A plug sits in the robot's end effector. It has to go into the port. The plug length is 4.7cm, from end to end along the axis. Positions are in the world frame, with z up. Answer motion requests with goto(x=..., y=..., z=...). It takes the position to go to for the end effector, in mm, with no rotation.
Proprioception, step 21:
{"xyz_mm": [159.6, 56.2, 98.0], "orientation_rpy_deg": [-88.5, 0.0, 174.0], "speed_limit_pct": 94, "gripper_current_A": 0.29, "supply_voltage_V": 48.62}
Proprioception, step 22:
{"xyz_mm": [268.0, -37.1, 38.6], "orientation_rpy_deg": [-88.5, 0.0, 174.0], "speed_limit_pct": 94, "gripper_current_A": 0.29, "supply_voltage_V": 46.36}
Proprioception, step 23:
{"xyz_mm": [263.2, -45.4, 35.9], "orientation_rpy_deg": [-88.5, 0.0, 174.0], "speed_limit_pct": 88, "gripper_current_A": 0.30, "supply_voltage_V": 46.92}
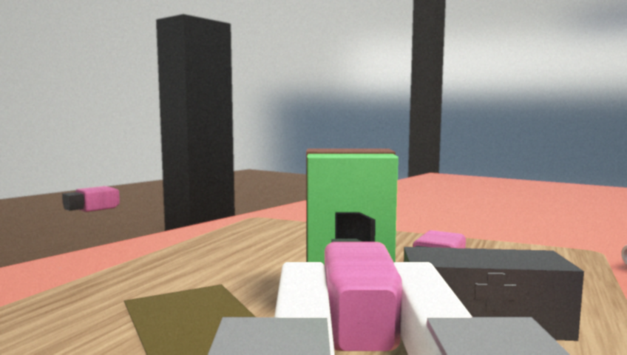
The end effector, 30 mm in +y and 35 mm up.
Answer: goto(x=263.2, y=-15.4, z=70.9)
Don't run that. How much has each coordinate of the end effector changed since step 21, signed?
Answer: [103.6, -101.6, -62.1]
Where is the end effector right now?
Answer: [263.2, -45.4, 35.9]
